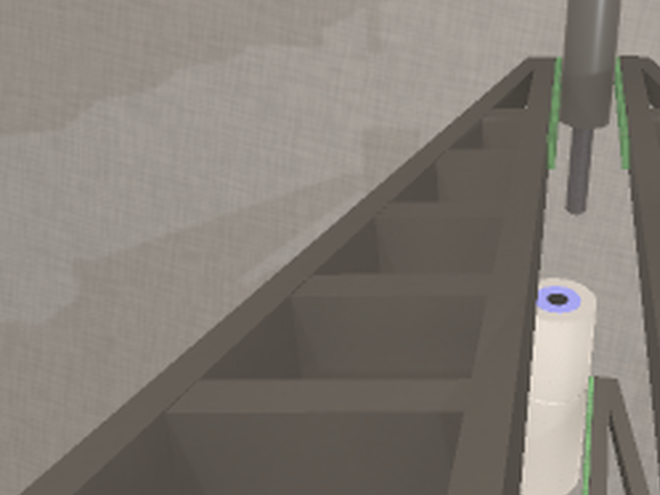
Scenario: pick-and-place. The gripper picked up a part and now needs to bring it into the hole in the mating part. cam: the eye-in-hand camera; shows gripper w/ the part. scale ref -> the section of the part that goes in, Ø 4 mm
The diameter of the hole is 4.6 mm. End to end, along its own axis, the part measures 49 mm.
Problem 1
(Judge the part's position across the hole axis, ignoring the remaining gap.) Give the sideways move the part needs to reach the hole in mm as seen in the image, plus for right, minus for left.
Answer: -2.0 mm
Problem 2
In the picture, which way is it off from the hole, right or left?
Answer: right
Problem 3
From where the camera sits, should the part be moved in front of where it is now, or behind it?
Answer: behind
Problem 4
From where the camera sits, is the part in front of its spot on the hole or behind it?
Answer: in front
